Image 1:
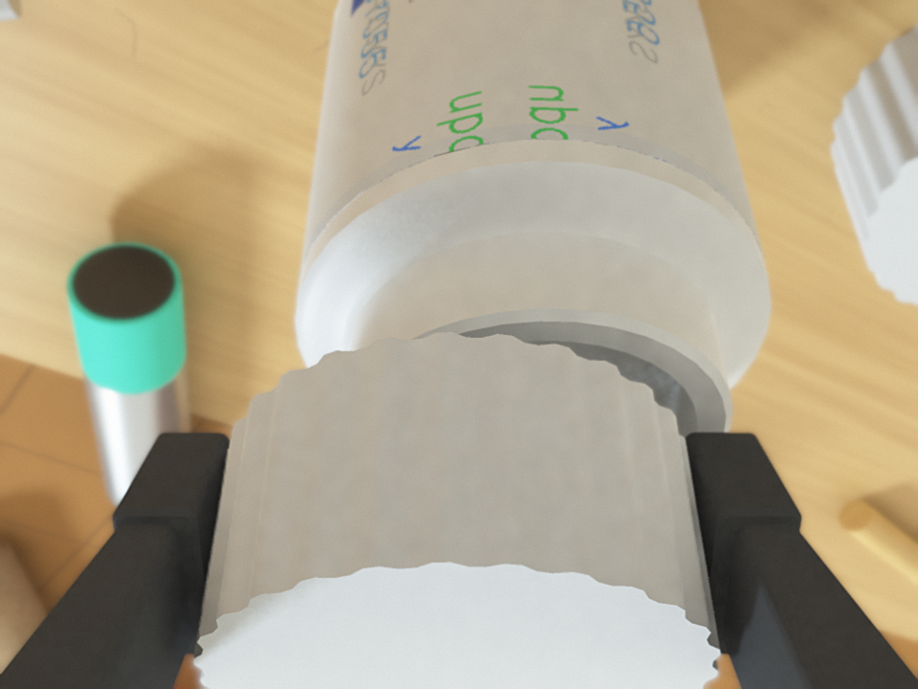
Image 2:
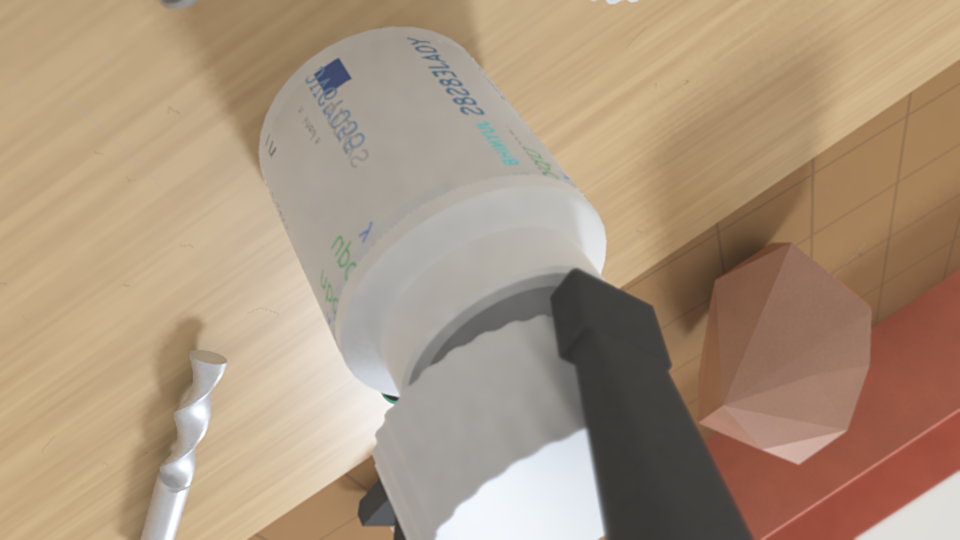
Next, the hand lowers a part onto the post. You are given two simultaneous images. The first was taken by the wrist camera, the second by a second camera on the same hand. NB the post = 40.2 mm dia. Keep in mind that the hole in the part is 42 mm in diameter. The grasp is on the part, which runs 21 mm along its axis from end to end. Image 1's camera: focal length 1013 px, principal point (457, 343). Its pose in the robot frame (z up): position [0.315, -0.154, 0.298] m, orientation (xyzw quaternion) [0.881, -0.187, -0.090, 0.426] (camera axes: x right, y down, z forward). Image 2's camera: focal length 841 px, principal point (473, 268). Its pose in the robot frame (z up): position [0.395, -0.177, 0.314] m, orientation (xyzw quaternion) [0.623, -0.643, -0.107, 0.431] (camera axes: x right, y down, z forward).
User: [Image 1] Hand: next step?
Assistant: Move the part 8 mm right and 1 mm farther from the camera. Then slide it straight on.

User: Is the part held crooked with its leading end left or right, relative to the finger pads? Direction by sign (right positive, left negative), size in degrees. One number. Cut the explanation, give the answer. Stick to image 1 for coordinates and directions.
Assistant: 0
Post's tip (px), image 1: (536, 439)
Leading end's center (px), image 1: (457, 474)
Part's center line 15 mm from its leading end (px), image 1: (457, 616)
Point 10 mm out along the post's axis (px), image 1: (541, 525)
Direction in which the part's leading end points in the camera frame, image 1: [0.00, -0.78, 0.62]
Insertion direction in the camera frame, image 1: [0.00, -0.78, 0.62]
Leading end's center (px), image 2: (497, 407)
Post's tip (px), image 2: (513, 355)
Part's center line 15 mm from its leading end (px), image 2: (538, 480)
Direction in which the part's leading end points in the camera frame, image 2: [-0.42, -0.67, 0.61]
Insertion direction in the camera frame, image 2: [-0.42, -0.67, 0.61]
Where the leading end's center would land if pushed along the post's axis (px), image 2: (486, 388)
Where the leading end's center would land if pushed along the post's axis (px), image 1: (457, 436)

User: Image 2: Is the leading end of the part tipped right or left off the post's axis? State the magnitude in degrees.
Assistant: 0°
